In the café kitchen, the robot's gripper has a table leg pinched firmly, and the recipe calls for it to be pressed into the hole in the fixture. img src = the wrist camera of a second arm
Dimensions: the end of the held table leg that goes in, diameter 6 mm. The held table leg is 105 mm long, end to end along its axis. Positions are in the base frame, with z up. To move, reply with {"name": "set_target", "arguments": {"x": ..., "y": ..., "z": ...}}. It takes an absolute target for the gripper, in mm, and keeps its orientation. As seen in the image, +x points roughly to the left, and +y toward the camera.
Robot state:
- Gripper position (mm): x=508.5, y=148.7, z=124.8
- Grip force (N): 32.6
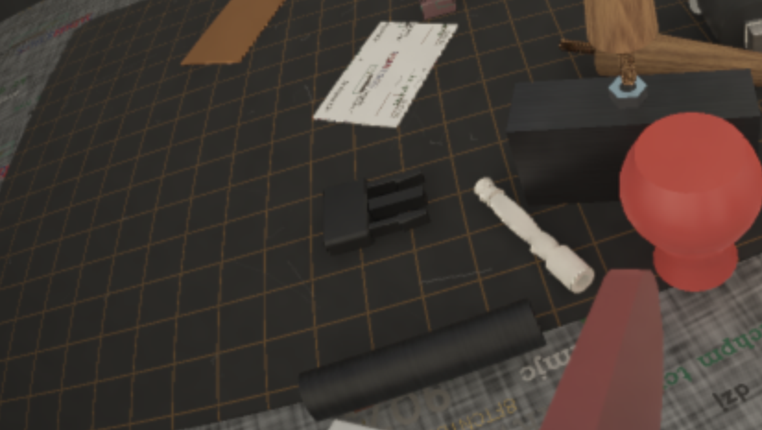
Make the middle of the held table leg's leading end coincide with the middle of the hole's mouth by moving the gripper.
{"name": "set_target", "arguments": {"x": 509.5, "y": 146.5, "z": 119.9}}
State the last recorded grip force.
32.6 N
